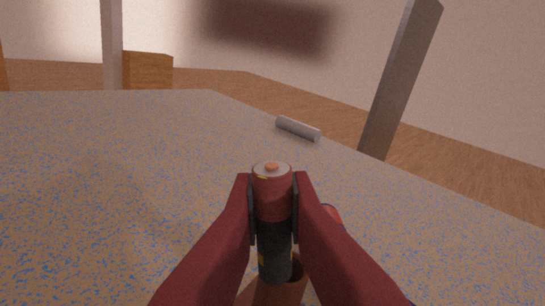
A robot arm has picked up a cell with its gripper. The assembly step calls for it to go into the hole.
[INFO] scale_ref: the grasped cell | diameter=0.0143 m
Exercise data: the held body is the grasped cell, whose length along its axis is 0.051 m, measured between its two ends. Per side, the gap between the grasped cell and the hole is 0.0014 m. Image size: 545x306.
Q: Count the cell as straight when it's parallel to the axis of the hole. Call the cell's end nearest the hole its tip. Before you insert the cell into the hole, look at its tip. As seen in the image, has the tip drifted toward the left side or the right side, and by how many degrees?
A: The right side, 12 degrees
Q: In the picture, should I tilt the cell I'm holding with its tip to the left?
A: Yes
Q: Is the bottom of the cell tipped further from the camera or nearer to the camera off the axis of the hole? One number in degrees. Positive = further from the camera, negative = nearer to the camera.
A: +4
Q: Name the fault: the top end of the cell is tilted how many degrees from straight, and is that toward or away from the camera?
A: 4 degrees toward the camera
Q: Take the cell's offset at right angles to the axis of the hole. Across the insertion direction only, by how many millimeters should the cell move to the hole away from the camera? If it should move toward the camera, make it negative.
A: +8.1 mm
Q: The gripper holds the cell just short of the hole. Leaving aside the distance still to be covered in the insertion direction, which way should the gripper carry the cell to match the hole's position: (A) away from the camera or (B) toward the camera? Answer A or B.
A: A
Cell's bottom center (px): (275, 271)
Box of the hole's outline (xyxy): [267, 251, 304, 281]
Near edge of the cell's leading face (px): (271, 285)
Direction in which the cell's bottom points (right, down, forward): [0.03, 0.91, 0.41]
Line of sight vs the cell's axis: 42 degrees
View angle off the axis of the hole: 46 degrees
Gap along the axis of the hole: 2.5 mm
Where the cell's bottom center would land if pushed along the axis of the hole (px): (274, 276)
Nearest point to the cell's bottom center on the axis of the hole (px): (287, 261)
